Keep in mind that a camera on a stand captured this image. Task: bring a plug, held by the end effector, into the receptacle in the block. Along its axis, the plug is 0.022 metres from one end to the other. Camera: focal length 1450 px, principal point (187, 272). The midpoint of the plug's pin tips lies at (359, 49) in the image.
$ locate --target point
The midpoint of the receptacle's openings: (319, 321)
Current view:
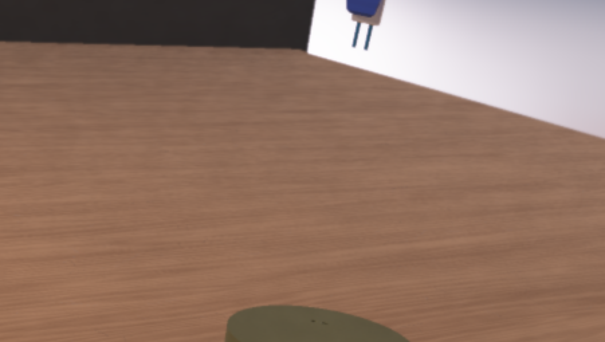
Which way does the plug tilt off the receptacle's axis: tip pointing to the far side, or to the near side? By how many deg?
near side, 3 degrees
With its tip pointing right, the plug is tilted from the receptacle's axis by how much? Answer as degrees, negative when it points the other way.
-3
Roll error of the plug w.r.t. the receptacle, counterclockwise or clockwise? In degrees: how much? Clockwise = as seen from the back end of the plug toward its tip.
Can't tell exactly from this view: somewhere between 7 degrees clockwise and 30 degrees counterclockwise. A closer look or another angle would help.
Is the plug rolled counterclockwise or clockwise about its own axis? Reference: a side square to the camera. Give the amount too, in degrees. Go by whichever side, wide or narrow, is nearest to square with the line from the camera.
Hard to tell from this view: somewhere between 26 degrees clockwise and 11 degrees counterclockwise. I'd look again from closer, or from another side.
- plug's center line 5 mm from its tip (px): (363, 31)
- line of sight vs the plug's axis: 86 degrees
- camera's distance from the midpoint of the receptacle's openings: 44.1 cm
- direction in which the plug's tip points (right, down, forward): [-0.19, 0.95, 0.24]
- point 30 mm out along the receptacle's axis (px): (335, 226)
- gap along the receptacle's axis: 83 mm
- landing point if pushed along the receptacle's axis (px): (313, 322)
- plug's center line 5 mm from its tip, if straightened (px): (362, 31)
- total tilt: 4 degrees
